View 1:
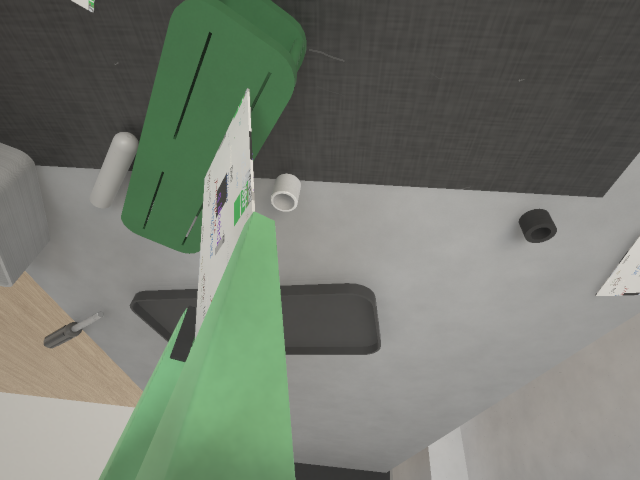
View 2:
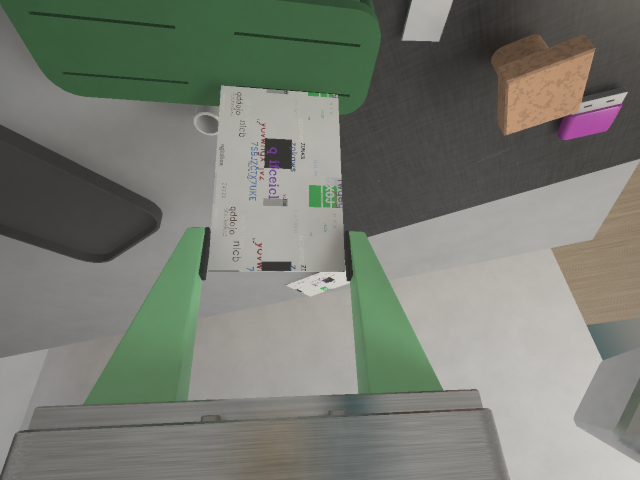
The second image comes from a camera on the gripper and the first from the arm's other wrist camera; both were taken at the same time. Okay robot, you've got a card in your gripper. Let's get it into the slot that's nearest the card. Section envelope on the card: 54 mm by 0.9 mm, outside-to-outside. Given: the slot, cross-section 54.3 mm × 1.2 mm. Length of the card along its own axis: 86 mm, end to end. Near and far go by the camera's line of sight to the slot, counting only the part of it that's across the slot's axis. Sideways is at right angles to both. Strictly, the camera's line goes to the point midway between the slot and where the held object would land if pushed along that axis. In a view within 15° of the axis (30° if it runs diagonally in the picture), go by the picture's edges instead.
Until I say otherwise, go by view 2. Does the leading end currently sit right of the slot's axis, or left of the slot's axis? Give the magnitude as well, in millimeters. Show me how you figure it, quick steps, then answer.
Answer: Leading end at (280, 90), slot at (295, 91)
Gap along the axis ≈ 6.9 mm
Pushed straight in, it lands at (281, 81)
Its miss has a component of 14.5 px left
Scale that way ≈ 2.08 px/mm
Offset = 14.5 / 2.08 = 7.0 mm
So: 7.0 mm left

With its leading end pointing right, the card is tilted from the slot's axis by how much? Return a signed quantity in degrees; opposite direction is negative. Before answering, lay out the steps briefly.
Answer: Leading end at (280, 90)
50 mm back along its center line: (279, 188)
If it were straight, that would be at (279, 169)
The difference has a component of 0.5 px left
At about 2.46 px/mm, that's 0.5 / 2.46 = 0.2 mm
Its rear end leans asin(0.2 / 50) = 0° that way
So: 0

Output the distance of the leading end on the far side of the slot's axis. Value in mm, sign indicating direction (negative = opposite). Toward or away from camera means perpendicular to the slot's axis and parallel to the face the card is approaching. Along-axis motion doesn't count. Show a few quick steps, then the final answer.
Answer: View 2: leading end at (280, 90), slot at (295, 91)
View 1: leading end at (224, 138), slot at (243, 124)
Let g be the gap along the axis, d the offset away from view 2's camera, and s the offset to the right in view 2
s ≈ -7.0 mm
In view 2 it looks -0.3 mm out along the axis: 0.56 g + 0.82 d + 0.03 s = -0.3
In view 1 it looks -4.8 mm across the axis (right is positive): 1.0 d - 0.01 s = -4.8
Solving: g = 7.0 mm, d = -4.9 mm
So: -4.9

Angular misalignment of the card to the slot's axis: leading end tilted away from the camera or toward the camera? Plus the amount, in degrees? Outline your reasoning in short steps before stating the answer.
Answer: Leading end at (280, 90)
50 mm back along its center line: (279, 188)
If it were straight, that would be at (279, 169)
The difference has a component of 22.4 px away from the camera
At about 1.67 px/mm, that's 22.4 / 1.67 = 13.4 mm
Its rear end leans asin(13.4 / 50) = 16° that way, so its leading end points toward the camera
So: 16 degrees toward

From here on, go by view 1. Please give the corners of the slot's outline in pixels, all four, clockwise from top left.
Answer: (267, 73), (270, 75), (224, 164), (222, 162)

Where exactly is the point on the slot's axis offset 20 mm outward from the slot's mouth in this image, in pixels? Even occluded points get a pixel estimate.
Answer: (232, 149)

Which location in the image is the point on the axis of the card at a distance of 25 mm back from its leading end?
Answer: (223, 179)

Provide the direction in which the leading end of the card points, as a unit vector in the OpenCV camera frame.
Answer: [-0.15, -0.83, 0.54]

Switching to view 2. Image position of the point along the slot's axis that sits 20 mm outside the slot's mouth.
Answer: (296, 118)

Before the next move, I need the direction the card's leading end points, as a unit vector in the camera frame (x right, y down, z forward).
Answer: [-0.02, -0.96, 0.27]

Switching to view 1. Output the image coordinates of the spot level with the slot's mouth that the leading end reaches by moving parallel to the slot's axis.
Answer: (228, 130)
